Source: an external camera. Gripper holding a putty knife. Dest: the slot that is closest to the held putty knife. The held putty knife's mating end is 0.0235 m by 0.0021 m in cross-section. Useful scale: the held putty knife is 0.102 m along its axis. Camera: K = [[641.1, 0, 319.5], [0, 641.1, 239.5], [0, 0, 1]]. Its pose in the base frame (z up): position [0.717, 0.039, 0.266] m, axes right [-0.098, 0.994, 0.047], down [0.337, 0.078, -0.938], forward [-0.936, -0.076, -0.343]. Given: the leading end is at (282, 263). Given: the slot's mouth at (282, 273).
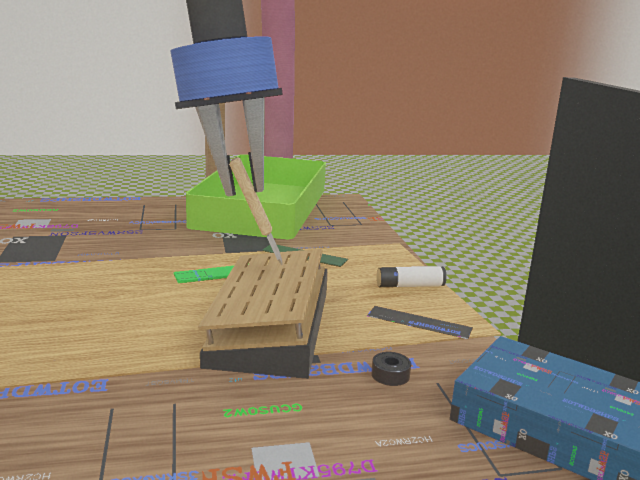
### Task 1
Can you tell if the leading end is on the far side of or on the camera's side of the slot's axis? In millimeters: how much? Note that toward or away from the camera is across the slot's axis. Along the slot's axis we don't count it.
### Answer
Can't tell exactly from this view: probably between 9.0 mm to the camera's side and 2.0 mm to the far side. A closer look or another angle would help.
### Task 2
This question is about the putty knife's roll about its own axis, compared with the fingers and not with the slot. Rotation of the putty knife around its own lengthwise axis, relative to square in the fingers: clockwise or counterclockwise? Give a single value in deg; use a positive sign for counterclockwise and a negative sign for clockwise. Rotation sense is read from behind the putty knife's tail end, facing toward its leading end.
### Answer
0
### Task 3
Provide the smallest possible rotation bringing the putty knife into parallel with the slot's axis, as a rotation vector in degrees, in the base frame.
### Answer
[-16, 0, 0]
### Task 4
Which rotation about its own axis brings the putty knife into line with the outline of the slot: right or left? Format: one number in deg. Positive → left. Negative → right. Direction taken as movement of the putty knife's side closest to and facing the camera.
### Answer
10
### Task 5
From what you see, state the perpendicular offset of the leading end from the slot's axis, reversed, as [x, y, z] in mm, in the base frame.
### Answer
[-1.2, -1.6, -0.3]
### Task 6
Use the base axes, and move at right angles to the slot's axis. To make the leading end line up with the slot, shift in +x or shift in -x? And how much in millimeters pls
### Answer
-x, 1.2 mm
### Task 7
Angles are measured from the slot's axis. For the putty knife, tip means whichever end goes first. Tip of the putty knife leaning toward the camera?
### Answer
Yes
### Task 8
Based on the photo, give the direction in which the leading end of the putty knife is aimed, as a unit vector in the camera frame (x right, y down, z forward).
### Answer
[0.39, 0.88, 0.28]
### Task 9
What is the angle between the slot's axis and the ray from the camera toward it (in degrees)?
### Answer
69 degrees
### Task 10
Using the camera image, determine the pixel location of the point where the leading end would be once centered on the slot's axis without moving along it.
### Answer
(280, 262)
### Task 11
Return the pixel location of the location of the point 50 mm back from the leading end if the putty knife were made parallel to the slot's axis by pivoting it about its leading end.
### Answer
(273, 209)
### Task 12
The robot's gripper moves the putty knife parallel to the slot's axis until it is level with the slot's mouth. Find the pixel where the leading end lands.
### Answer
(283, 273)
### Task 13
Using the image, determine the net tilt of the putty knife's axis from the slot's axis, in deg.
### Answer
16 degrees
